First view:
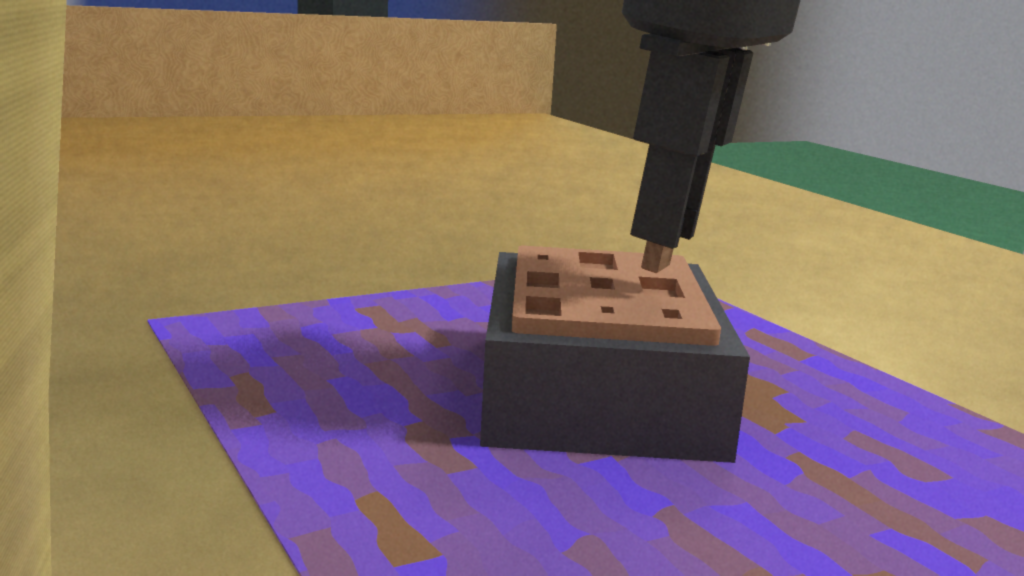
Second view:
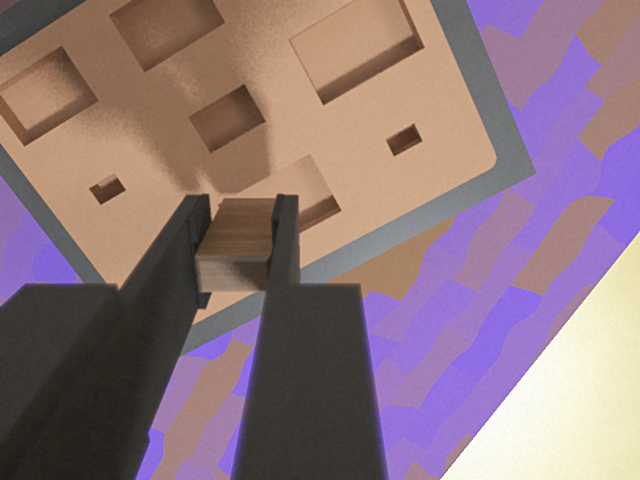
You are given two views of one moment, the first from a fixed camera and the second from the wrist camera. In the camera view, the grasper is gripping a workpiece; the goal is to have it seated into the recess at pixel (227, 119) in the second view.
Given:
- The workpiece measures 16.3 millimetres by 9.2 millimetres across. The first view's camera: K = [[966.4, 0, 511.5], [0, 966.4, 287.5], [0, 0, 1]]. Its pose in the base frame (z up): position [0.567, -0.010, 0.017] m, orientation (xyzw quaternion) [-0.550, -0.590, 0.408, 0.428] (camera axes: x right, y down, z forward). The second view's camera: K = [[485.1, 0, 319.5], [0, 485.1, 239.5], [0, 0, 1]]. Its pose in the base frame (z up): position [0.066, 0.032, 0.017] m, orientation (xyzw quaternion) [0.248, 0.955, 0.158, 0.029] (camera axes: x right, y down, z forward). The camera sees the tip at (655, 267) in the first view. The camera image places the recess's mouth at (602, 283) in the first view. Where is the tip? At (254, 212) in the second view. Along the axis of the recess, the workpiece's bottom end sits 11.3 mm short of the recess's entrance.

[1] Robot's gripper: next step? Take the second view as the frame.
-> Tilt the workpiece's tail end 7.2° toward the top of the picture, pivoting on its tip. Turn it 28.8° anticlockwise, as seen from its tail end. Move the workpiece 8 mm to the left and 25 mm toward the top of the picture. Then push it straight in.
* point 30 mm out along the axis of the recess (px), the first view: (607, 226)
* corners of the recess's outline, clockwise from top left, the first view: (589, 277), (612, 278), (615, 289), (591, 288)
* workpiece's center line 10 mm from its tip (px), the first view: (659, 249)
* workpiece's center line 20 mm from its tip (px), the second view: (244, 242)
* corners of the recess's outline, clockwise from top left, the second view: (187, 117), (244, 83), (266, 121), (210, 153)
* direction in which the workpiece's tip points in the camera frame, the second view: [0.00, -0.43, 0.90]
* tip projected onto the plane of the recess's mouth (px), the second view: (258, 202)
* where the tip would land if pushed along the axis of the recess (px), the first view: (652, 289)
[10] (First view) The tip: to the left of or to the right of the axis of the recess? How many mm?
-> 26 mm right
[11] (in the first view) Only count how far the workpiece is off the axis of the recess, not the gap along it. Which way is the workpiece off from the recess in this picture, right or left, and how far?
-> Right, 26 mm
